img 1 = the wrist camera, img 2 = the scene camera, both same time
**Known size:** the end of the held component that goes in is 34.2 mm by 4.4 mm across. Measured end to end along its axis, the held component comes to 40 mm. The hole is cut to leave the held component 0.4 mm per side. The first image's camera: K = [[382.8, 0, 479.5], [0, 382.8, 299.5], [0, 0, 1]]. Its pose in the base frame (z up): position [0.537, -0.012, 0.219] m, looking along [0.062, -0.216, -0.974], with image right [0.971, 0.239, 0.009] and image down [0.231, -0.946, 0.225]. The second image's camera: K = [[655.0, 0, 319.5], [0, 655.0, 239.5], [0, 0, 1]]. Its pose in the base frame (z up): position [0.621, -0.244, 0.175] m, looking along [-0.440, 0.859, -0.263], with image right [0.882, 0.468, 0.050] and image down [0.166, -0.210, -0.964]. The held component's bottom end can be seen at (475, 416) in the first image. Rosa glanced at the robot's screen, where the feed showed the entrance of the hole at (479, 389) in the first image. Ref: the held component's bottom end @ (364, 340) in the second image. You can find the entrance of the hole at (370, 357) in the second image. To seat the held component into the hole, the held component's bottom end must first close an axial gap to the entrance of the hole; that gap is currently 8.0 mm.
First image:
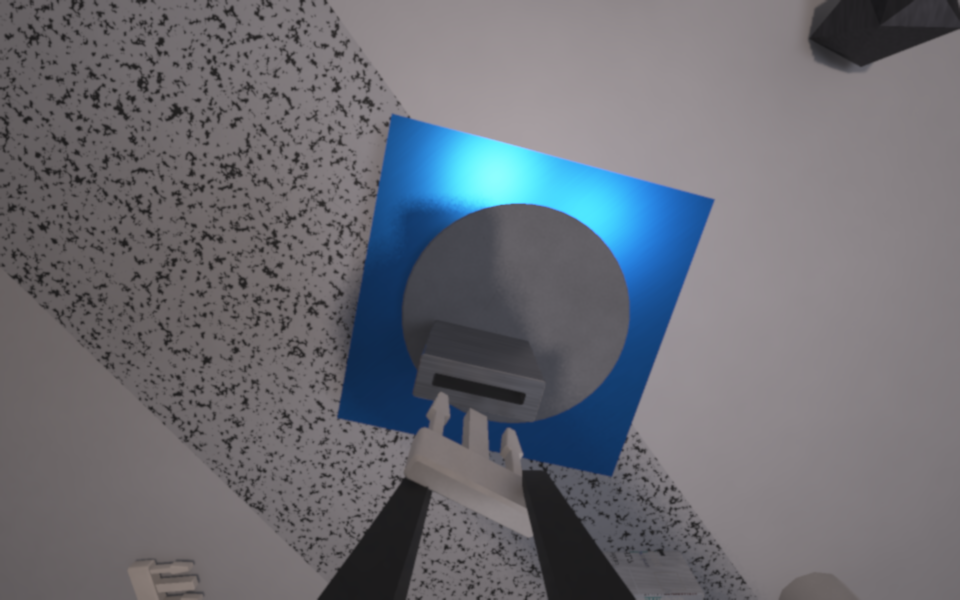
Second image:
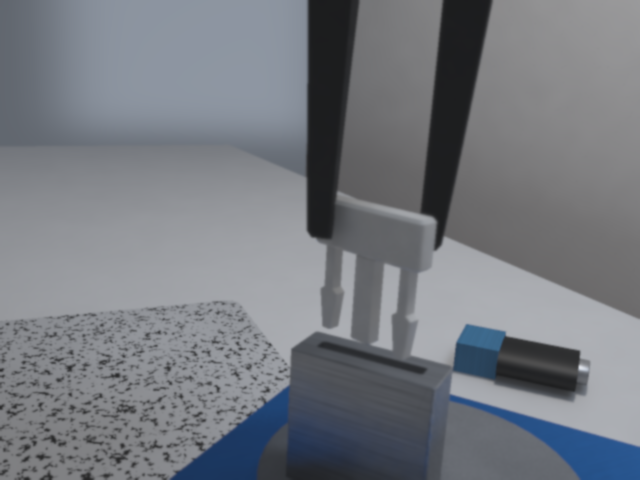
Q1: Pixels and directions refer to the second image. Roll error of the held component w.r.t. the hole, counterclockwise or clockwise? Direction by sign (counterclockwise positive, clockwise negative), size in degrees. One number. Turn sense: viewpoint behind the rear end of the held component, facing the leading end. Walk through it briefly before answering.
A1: Across its leading end, its midline runs from (326, 324) to (406, 358)
Matched to the hole, that would run from (317, 328) to (414, 353)
So it's rolled about 17° clockwise
Final answer: -17

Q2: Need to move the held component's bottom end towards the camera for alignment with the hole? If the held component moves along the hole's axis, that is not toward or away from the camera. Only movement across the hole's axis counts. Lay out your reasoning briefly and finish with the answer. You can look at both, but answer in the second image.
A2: The second image: leading end at (364, 340), hole at (370, 357)
The first image: leading end at (475, 416), hole at (479, 389)
Let g be the gap along the axis, d the offset away from the second image's camera, and s the offset to the right in the second image
s ≈ -2.3 mm
In the second image it looks 4.6 mm out along the axis: 0.91 g + 0.42 d = 4.6
In the first image it looks 9.3 mm out along the axis: 0.44 g - 0.89 d - 0.12 s = 9.3
Solving: g = 7.9 mm, d = -6.2 mm
Final answer: No

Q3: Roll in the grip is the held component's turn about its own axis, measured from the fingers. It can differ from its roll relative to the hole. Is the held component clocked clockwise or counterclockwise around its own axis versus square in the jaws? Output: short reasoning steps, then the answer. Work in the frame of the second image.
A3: Across its leading end, its midline runs from (326, 324) to (406, 358)
Square in the fingers, that would run from (313, 332) to (417, 348)
So it's rolled about 30° clockwise
Final answer: Clockwise
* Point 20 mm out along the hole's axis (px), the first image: (479, 417)
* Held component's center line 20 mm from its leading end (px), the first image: (475, 451)
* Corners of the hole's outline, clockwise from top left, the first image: (434, 372), (526, 393), (523, 405), (431, 385)
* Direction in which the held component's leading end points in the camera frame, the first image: [-0.01, -0.22, 0.97]
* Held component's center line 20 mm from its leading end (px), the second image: (369, 275)
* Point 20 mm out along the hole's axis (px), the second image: (375, 295)
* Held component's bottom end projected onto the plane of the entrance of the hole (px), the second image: (362, 365)
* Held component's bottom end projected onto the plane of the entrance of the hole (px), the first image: (475, 405)
